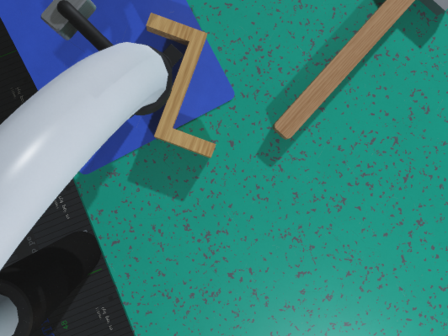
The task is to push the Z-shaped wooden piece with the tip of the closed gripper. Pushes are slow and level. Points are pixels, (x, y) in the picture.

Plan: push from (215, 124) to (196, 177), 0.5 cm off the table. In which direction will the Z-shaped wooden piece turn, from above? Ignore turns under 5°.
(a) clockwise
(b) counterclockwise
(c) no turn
a
